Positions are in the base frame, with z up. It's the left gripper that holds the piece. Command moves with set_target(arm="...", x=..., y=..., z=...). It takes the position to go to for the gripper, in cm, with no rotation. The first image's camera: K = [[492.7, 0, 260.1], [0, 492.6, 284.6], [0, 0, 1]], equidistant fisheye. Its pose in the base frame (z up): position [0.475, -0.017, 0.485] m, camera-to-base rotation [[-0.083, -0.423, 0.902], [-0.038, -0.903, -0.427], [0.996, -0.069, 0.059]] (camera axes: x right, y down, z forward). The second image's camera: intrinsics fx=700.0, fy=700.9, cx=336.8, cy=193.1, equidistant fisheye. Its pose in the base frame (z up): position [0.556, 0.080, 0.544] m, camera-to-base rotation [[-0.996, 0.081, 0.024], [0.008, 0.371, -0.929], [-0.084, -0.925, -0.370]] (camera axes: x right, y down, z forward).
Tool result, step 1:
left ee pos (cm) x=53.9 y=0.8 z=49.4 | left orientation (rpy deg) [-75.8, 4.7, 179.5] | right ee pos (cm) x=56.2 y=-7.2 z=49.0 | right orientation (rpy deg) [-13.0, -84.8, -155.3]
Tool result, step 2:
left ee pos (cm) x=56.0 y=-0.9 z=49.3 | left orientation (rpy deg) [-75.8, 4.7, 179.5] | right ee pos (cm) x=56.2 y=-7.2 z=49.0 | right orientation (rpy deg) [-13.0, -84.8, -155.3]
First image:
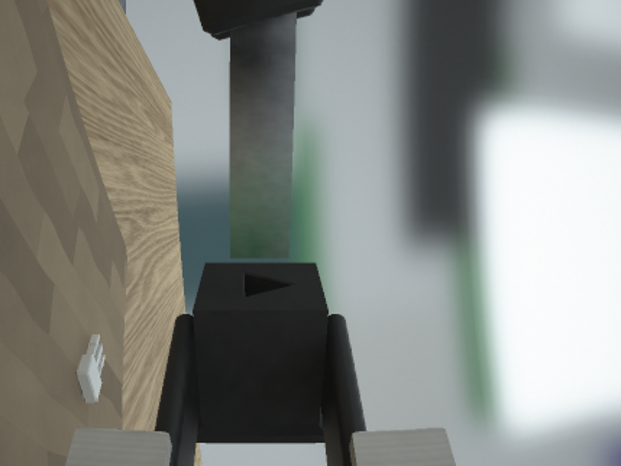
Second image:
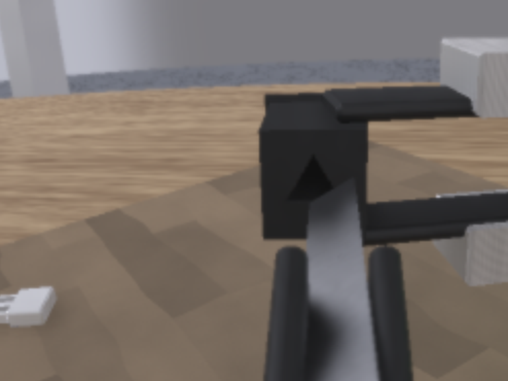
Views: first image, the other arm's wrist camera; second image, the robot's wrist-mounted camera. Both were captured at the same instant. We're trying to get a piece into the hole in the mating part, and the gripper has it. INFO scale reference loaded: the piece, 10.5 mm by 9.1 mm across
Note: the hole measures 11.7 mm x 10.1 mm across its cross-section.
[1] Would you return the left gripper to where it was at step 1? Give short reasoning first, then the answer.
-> Now at x=56.0 y=-0.9 z=49.3
Move by x=-2.1 y=1.7 z=0.1
x: 56.0 - 2.1 = 53.9
y: -0.9 + 1.7 = 0.8
z: 49.3 + 0.1 = 49.4
Final answer: set_target(arm="left", x=53.9, y=0.8, z=49.4)

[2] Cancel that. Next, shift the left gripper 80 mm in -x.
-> set_target(arm="left", x=48.0, y=-0.9, z=49.3)
